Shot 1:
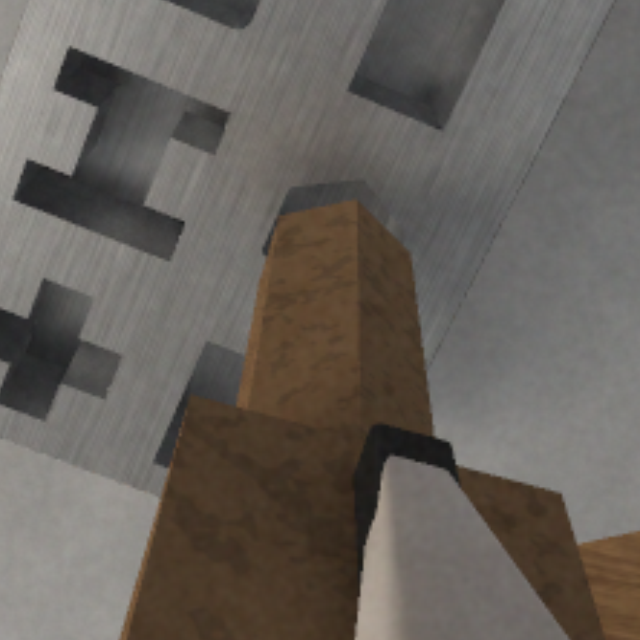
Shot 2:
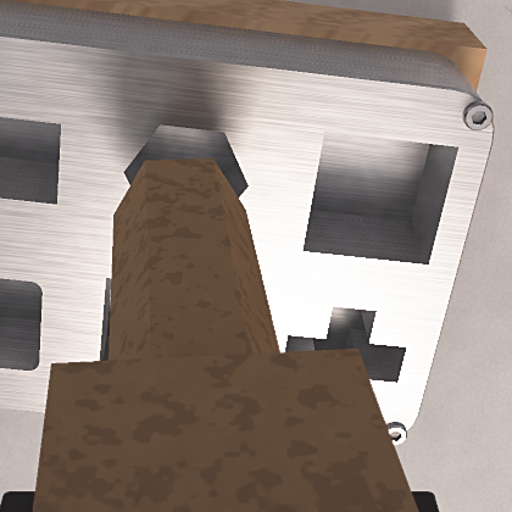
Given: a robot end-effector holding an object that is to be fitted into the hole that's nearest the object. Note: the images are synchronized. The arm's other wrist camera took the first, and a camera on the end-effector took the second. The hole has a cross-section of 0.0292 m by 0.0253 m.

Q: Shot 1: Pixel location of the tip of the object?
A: x=333, y=268
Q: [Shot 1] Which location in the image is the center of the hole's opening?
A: x=333, y=243
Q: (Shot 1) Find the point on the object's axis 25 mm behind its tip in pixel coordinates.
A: x=331, y=335
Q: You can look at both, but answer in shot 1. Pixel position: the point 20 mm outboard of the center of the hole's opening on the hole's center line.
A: x=335, y=281
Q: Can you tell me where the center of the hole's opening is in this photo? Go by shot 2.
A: x=186, y=179
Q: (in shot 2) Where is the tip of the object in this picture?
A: x=180, y=212
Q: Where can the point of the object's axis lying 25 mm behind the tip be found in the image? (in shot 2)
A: x=186, y=269
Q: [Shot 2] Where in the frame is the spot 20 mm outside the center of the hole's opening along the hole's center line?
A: x=183, y=217
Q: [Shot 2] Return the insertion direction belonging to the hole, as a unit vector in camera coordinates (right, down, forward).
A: [0.00, -0.45, 0.89]
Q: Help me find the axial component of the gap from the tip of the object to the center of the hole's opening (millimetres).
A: 16.2
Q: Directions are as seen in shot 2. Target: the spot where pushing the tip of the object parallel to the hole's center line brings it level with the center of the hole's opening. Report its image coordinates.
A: x=182, y=181
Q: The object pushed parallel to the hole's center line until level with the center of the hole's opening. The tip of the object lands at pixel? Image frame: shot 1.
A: x=332, y=238
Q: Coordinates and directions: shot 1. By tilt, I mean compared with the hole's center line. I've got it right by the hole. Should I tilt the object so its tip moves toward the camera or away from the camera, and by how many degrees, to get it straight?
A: Tip away from the camera, 4°
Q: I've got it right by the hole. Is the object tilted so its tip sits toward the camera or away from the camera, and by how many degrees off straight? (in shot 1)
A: Tip toward the camera, 4°
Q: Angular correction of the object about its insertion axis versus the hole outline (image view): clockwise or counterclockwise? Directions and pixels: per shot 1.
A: clockwise
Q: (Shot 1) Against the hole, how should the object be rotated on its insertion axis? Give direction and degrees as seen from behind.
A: Clockwise 7°
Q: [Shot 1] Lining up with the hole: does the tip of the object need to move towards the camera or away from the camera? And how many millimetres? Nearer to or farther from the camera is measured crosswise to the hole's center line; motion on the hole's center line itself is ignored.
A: 1.0 mm away
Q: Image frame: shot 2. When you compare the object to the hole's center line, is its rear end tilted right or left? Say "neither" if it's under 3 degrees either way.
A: right
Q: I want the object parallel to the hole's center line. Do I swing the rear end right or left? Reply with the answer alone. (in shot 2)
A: left
